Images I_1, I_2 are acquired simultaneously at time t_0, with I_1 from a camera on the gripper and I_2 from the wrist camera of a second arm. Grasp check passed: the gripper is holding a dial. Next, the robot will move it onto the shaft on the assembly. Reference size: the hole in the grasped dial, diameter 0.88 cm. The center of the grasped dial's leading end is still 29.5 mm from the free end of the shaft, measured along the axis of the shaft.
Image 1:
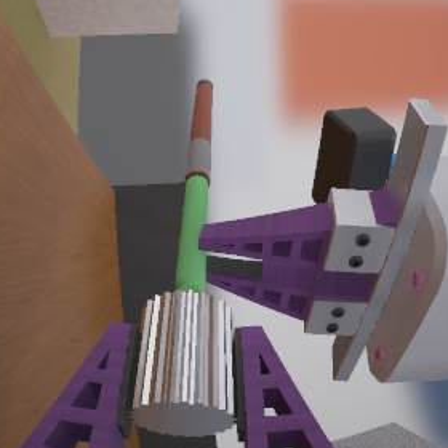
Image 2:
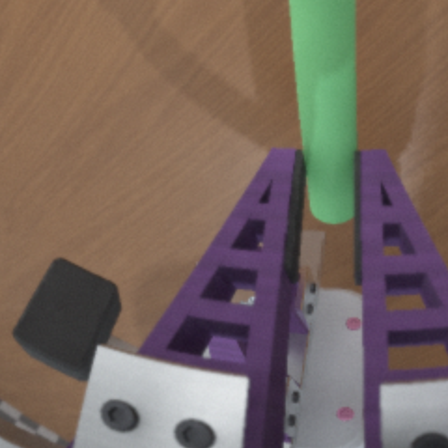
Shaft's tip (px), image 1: [189, 290]
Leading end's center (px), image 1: [187, 316]
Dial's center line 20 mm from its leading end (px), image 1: [182, 410]
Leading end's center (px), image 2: [229, 274]
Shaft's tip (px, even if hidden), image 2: [334, 210]
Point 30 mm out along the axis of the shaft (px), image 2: [340, 282]
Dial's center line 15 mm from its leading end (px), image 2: [244, 302]
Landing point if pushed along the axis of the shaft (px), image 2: [200, 201]
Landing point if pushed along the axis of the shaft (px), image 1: [194, 223]
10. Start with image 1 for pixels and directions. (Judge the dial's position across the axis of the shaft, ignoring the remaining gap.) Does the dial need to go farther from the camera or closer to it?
Farther from the camera, by 24.4 mm.
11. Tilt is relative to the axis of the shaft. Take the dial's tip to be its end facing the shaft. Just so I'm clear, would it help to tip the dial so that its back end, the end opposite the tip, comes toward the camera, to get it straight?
Yes
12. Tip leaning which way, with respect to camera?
Toward the camera.
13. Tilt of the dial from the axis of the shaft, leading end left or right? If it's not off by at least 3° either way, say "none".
none
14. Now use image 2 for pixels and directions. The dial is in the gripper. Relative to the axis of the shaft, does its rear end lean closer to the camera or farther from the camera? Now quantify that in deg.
Closer, 1°
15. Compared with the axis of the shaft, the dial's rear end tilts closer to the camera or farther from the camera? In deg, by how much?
Closer, 1°
